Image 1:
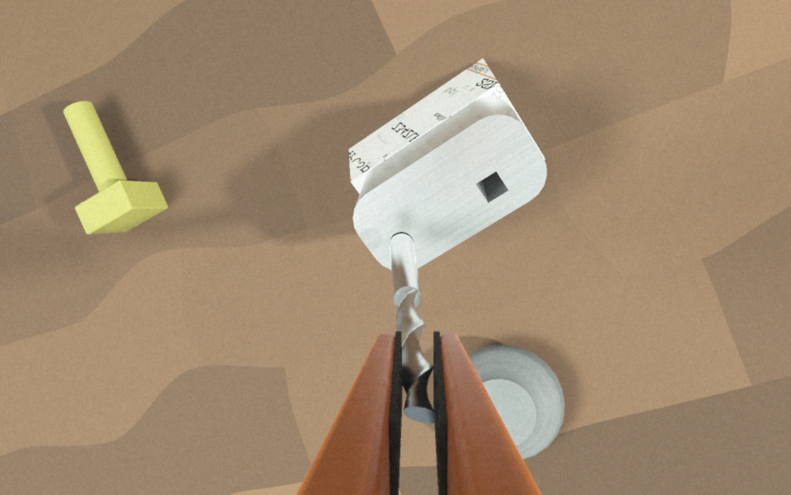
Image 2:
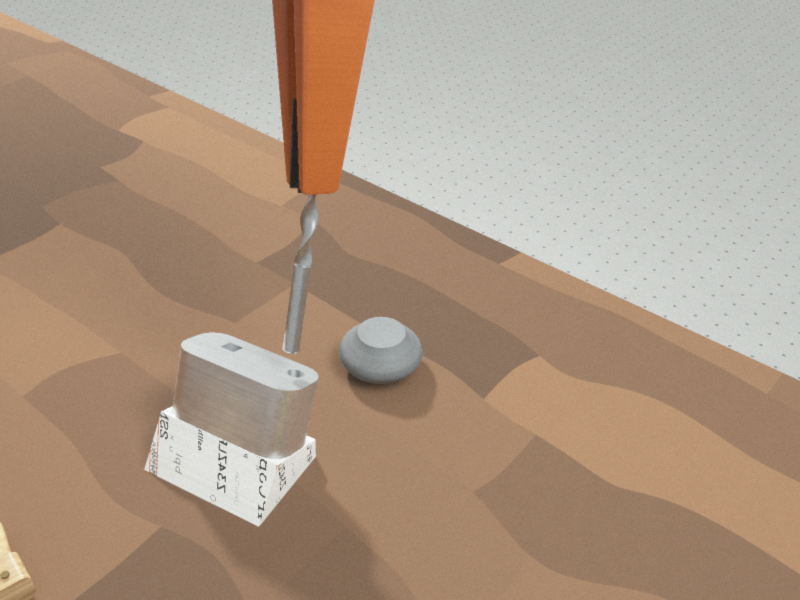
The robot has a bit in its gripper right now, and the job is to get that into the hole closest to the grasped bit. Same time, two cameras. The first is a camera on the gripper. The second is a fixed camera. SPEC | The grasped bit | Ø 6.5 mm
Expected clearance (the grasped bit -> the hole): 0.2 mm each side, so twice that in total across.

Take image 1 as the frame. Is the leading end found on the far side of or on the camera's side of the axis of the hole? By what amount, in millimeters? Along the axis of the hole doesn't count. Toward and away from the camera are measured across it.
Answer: 4 mm to the camera's side
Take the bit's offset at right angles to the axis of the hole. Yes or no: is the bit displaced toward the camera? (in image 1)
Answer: Yes
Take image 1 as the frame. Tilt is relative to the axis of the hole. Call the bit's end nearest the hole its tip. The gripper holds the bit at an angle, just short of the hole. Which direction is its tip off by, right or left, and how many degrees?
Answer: Left, 5 degrees
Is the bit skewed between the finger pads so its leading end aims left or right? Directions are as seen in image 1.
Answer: Left
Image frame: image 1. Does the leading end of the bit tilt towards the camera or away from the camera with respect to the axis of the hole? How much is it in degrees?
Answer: 1 degree away
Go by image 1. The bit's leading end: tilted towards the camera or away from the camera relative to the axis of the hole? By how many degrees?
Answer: 1 degree away
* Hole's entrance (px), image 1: (401, 243)
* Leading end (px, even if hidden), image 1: (401, 243)
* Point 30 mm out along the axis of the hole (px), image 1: (396, 288)
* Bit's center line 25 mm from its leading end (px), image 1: (406, 282)
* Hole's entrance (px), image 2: (295, 373)
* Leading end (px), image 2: (290, 351)
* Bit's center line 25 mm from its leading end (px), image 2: (299, 288)
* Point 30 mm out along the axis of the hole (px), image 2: (308, 301)
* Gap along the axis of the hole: 9 mm
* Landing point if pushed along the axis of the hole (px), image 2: (286, 373)
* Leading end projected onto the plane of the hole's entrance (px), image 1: (402, 231)
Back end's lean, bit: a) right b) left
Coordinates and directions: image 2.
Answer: b
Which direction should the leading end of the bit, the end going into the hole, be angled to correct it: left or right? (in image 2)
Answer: left
